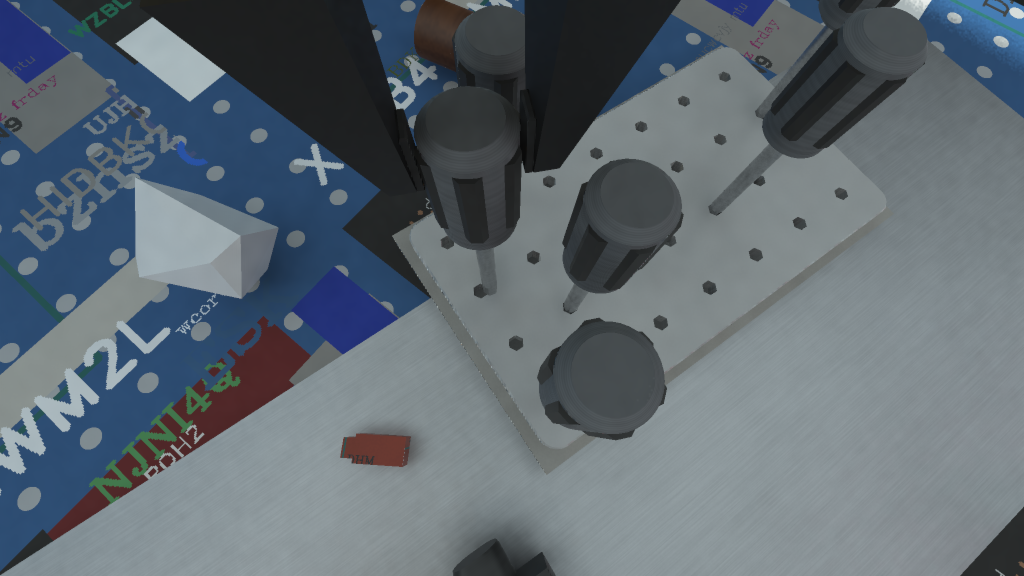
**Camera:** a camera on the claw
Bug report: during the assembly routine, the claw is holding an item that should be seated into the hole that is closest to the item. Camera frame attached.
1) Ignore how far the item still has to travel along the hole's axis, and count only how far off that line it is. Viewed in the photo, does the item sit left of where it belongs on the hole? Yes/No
No
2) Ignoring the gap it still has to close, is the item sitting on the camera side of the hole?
Yes
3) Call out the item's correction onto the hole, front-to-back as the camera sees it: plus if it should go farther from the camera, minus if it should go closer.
+1.0 mm
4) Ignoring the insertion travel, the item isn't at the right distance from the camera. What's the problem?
It's too close to the camera.
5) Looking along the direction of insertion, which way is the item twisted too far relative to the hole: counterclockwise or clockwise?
clockwise
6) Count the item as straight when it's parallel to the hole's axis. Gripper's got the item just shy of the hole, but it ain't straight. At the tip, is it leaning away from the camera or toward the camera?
Toward
